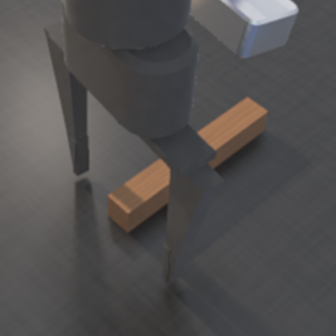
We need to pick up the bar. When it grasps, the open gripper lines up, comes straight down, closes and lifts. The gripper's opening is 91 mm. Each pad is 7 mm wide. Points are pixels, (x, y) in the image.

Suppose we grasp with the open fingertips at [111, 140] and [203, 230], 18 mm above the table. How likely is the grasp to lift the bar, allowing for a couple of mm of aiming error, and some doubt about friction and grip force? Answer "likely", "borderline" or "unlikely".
borderline
